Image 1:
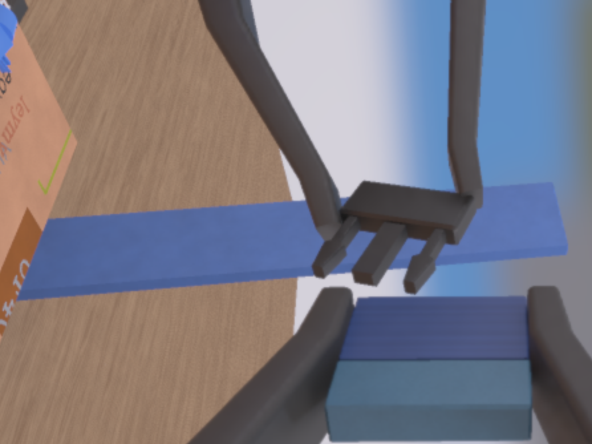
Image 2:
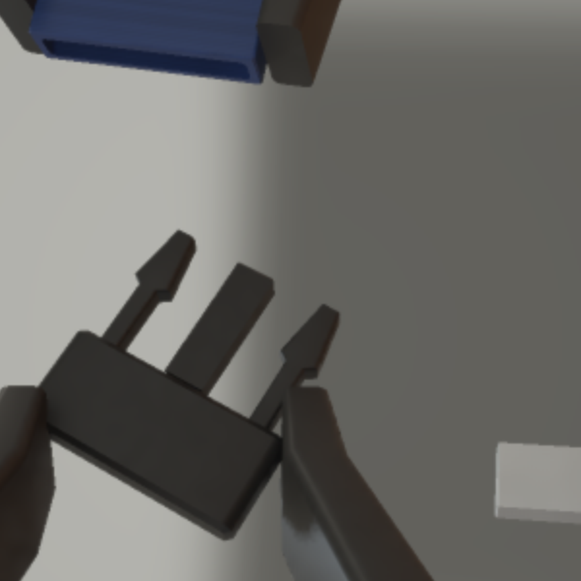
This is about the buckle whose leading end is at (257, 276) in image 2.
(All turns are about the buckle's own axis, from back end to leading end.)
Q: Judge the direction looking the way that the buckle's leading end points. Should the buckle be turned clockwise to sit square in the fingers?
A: Yes
